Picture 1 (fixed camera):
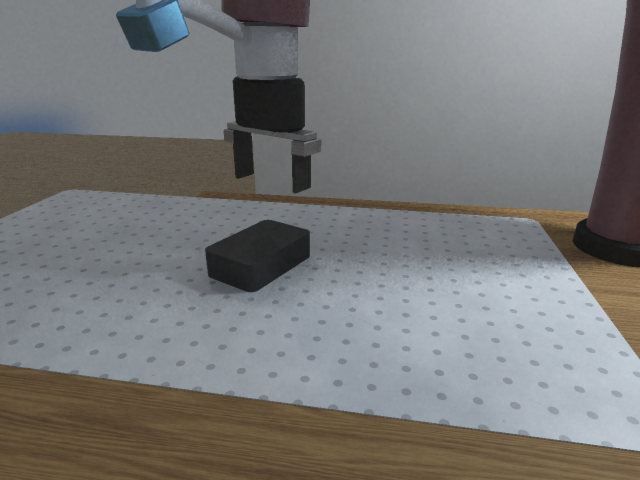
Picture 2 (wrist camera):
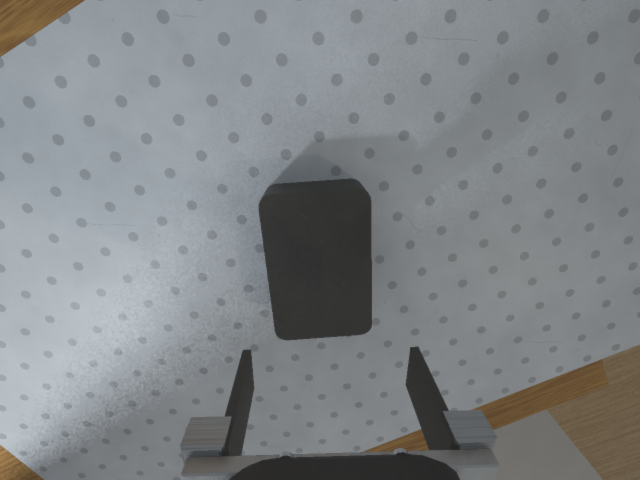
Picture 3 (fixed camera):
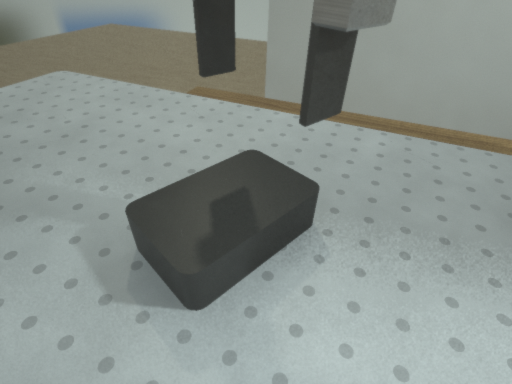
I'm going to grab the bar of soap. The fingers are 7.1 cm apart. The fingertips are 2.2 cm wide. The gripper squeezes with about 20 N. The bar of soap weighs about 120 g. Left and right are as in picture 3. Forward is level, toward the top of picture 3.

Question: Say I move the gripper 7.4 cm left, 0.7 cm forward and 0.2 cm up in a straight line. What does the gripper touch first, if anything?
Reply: Nothing
